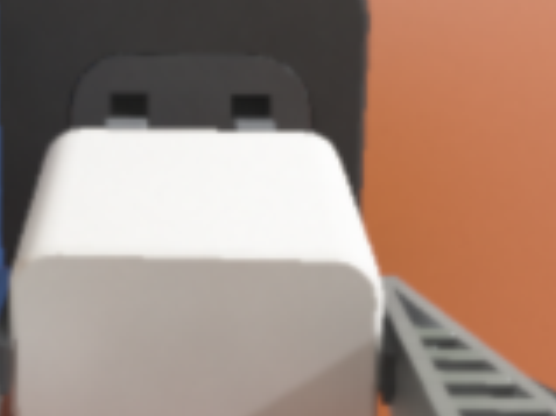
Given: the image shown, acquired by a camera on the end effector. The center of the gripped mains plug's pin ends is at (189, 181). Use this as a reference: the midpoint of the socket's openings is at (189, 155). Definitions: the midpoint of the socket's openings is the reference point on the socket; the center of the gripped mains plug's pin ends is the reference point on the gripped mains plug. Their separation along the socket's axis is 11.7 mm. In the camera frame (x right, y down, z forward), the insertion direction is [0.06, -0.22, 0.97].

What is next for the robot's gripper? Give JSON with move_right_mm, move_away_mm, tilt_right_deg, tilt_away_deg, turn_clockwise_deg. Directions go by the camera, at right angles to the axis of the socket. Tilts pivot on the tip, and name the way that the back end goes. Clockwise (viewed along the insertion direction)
{"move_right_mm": 0.1, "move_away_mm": -0.1, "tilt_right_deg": 0, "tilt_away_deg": 0, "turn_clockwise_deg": 0}
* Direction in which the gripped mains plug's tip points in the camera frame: [0.06, -0.22, 0.97]
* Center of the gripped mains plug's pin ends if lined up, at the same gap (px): (190, 181)
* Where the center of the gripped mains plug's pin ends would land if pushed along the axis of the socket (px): (189, 155)
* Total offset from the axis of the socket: 0 mm
